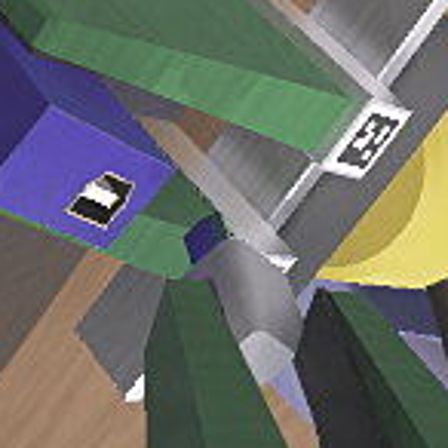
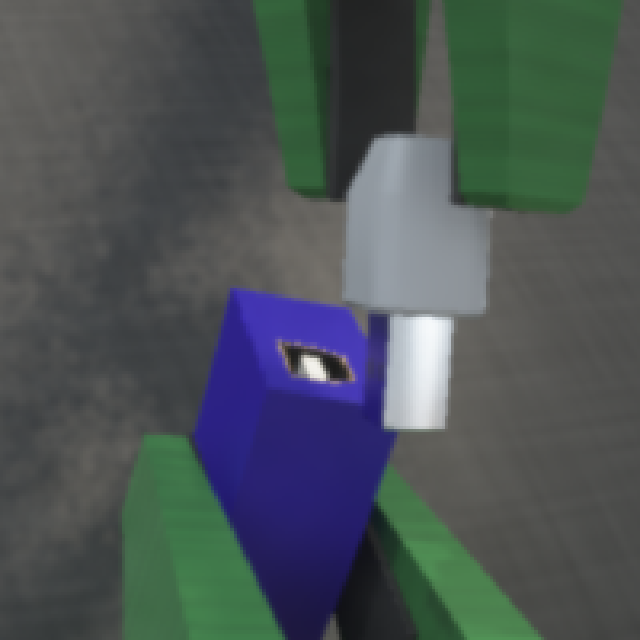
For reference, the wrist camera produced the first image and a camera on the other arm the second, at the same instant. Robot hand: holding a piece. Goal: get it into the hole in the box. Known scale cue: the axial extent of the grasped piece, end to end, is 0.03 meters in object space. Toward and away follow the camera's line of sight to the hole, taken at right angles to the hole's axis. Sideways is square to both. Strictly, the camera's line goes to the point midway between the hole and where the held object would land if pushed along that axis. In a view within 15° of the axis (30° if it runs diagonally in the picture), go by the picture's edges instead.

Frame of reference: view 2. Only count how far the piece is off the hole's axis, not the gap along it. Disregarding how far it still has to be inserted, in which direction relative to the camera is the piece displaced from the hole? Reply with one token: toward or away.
toward
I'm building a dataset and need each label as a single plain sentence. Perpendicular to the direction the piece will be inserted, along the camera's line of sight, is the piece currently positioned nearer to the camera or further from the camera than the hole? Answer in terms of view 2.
It is positioned nearer to the camera.
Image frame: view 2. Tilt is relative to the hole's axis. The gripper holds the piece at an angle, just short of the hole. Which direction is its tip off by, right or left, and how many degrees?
Right, 13 degrees
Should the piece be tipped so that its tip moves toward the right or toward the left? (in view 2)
Its tip should move toward the left.
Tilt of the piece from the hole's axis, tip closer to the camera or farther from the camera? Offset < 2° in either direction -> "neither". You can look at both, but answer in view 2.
closer
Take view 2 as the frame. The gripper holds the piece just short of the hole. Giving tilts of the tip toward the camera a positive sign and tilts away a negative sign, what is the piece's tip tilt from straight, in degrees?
+16°
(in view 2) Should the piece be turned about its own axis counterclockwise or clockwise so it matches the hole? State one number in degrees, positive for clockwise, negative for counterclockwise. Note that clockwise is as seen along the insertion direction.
0
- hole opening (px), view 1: (103, 198)
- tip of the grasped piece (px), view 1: (214, 233)
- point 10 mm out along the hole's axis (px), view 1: (134, 241)
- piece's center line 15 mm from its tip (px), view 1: (235, 292)
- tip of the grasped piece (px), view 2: (404, 424)
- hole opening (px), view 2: (317, 363)
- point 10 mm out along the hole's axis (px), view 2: (338, 288)
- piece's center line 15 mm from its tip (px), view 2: (413, 282)
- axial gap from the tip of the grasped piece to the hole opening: 4.2 mm
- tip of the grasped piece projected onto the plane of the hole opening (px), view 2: (392, 458)
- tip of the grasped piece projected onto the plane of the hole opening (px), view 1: (201, 216)
